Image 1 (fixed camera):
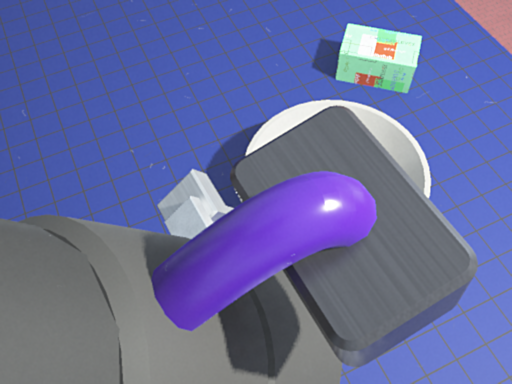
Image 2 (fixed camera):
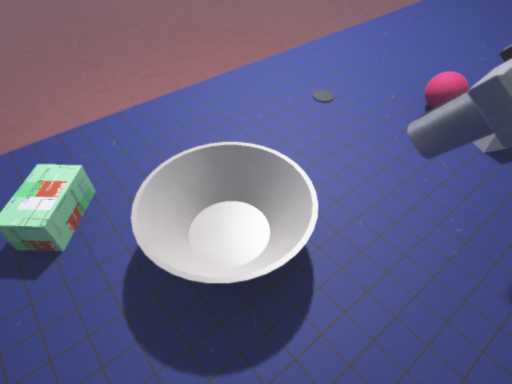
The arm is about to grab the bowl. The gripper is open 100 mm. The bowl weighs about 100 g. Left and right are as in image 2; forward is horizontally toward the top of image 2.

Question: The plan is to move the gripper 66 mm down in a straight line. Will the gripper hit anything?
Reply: No.
